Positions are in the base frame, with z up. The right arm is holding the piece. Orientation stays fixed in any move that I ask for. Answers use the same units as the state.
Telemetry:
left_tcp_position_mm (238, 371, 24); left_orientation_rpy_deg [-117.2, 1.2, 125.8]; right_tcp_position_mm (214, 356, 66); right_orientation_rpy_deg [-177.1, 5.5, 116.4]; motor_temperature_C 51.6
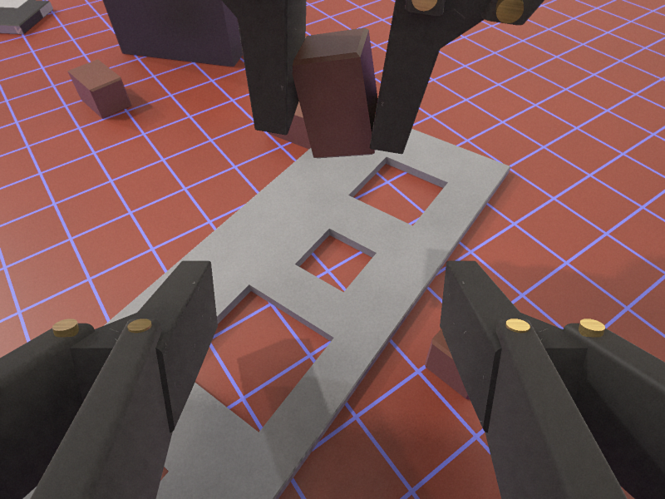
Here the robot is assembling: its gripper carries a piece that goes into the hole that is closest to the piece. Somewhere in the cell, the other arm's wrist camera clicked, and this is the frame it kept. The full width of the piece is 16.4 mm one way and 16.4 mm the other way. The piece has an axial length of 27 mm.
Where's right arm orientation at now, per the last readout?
[-177.1, 5.5, 116.4]
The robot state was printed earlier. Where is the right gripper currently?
(214, 356, 66)
